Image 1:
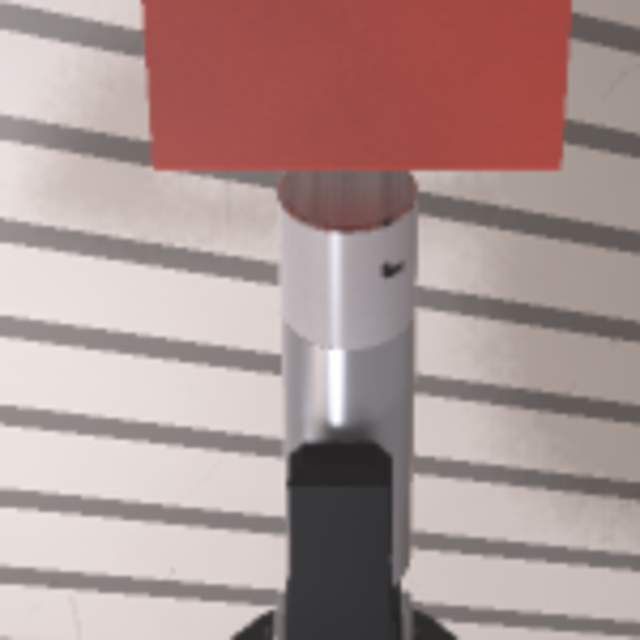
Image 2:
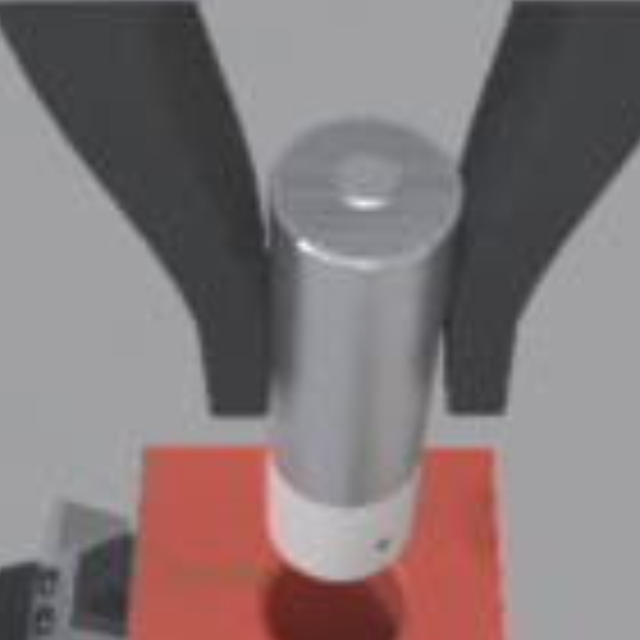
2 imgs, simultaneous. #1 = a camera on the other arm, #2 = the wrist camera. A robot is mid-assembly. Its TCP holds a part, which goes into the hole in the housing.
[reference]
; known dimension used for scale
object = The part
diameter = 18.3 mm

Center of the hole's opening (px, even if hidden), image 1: (330, 44)
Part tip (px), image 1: (347, 187)
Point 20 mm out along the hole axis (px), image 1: (331, 182)
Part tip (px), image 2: (339, 516)
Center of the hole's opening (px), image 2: (336, 602)
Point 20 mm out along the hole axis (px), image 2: (337, 534)
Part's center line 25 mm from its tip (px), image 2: (347, 412)
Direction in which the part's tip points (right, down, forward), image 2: [-0.06, 0.56, 0.82]
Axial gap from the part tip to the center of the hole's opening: 21.0 mm
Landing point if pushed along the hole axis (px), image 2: (337, 588)
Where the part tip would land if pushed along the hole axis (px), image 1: (347, 43)
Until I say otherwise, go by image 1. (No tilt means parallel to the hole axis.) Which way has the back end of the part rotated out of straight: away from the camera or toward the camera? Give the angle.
Away from the camera, 1.7°
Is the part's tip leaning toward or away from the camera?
It's leaning toward the camera.
